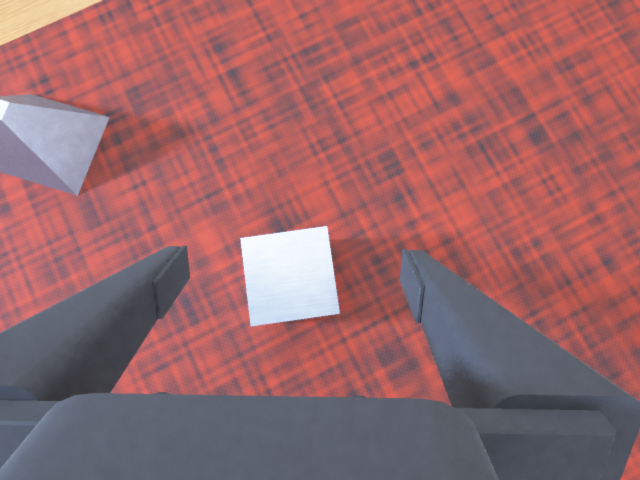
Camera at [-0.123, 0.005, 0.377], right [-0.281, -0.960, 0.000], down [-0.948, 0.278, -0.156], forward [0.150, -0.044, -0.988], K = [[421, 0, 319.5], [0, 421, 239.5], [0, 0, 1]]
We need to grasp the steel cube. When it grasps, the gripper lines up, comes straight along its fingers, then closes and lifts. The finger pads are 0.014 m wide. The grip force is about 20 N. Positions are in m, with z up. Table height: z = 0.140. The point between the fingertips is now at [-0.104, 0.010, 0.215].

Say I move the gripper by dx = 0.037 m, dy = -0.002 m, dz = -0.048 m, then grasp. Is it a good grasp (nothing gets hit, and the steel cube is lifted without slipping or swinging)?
No.

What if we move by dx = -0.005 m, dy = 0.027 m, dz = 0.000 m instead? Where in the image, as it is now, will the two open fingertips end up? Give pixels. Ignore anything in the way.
[122, 294] and [337, 297]

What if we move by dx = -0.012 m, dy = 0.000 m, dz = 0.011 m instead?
[187, 291] and [417, 295]
